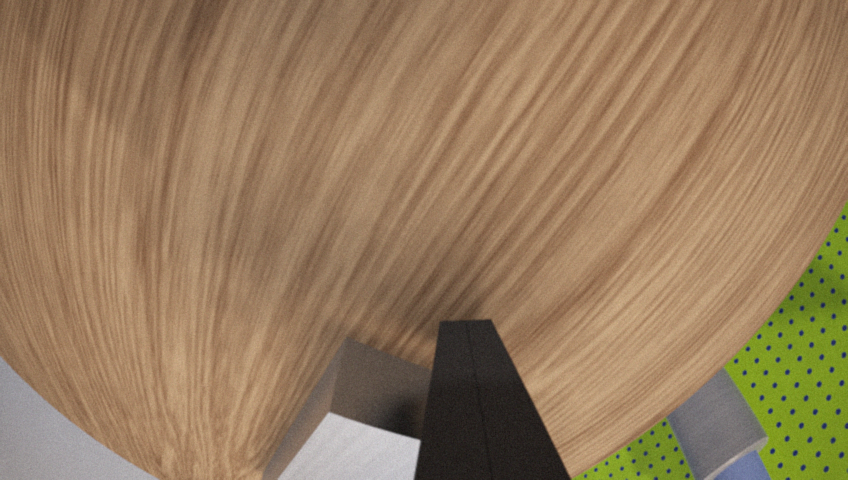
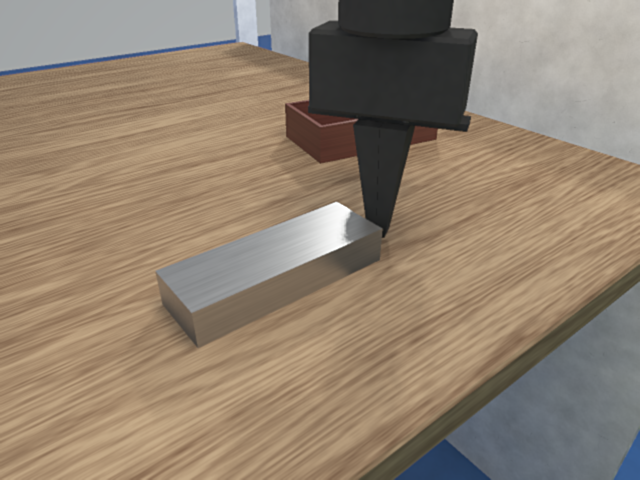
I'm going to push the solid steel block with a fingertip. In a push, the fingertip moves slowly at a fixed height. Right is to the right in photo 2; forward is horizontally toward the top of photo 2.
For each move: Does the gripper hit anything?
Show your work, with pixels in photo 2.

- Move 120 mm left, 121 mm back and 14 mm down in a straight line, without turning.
Path of the gripper's tip: [378, 232] to [208, 350]
Height above the table: 5 mm to -10 mm
After 7 mm, a finger hits the solid steel block at [358, 215].
Answer: Yes.
